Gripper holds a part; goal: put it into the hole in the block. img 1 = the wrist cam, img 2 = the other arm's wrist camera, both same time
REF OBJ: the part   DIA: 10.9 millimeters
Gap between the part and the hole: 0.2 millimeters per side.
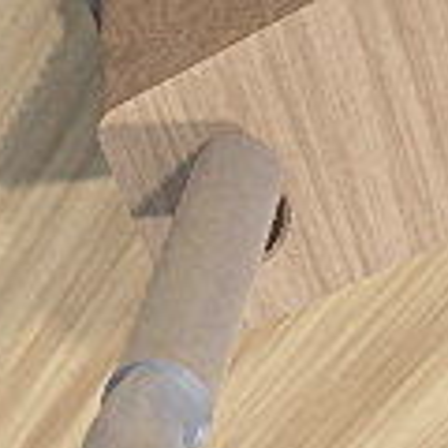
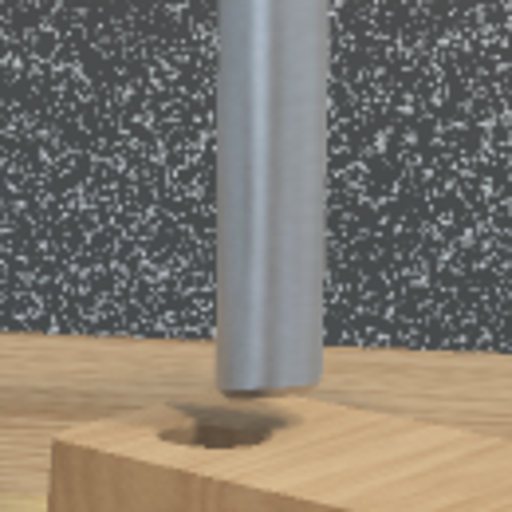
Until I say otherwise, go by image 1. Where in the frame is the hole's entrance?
(239, 222)
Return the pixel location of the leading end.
(238, 178)
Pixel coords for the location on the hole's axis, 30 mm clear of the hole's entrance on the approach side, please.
(254, 344)
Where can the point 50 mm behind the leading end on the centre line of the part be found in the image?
(161, 397)
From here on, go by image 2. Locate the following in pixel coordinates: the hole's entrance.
(211, 432)
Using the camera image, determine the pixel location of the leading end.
(268, 395)
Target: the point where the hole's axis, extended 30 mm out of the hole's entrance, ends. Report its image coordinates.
(242, 140)
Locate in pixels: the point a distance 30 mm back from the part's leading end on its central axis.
(272, 100)
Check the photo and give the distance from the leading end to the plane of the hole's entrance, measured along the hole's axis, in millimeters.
3 mm
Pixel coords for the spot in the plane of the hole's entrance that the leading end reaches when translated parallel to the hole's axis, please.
(264, 425)
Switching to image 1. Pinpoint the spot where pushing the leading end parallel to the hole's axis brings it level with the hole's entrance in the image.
(236, 167)
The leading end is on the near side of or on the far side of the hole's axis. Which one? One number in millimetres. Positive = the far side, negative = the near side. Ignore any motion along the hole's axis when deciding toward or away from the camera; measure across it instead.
-7
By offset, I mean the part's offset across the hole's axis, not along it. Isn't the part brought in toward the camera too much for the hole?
Yes
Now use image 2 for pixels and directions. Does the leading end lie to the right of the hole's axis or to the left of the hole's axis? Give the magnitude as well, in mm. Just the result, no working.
Right, 5 mm
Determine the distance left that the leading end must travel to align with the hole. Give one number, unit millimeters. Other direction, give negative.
5
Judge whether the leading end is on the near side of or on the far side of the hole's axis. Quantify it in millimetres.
Far side, 4 mm
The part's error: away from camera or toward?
Away from the camera.
